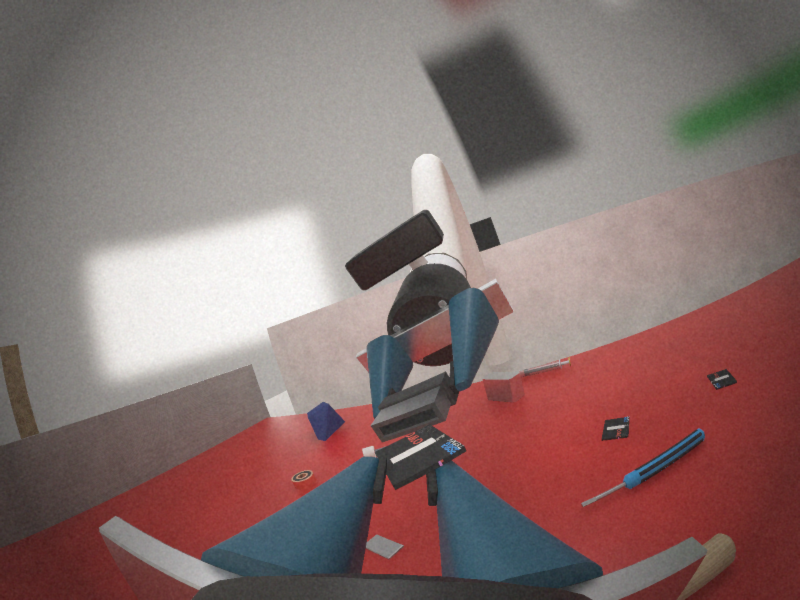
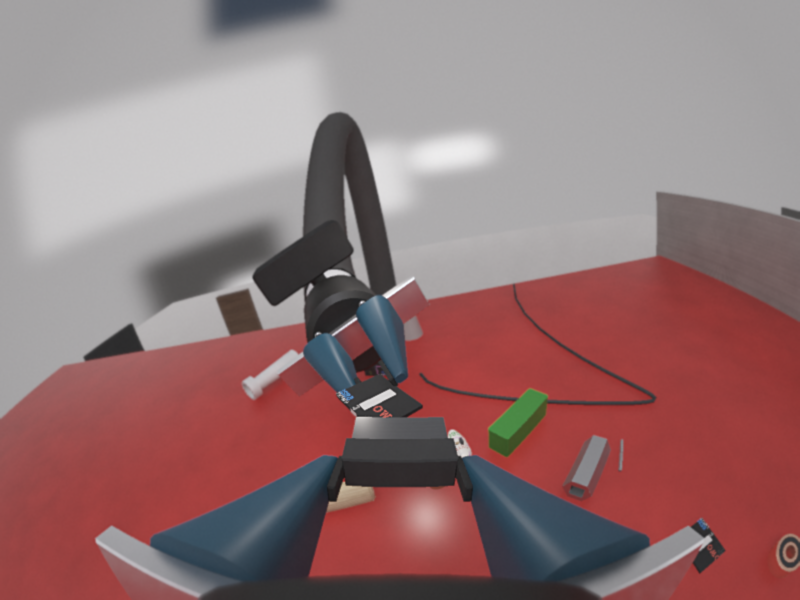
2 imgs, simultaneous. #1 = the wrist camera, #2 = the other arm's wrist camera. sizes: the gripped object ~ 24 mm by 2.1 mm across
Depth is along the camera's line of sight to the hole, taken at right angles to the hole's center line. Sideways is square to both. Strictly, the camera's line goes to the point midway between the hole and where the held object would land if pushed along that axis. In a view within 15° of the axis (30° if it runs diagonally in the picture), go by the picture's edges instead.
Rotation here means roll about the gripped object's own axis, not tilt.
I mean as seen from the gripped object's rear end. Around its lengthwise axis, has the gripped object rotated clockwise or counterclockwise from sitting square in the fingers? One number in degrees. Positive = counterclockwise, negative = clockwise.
26

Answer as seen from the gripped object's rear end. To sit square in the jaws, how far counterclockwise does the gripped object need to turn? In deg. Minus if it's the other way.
-26

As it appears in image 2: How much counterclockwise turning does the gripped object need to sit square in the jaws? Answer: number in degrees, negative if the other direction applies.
26

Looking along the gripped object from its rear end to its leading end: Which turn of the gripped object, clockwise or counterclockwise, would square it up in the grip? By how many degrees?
Clockwise, 26°
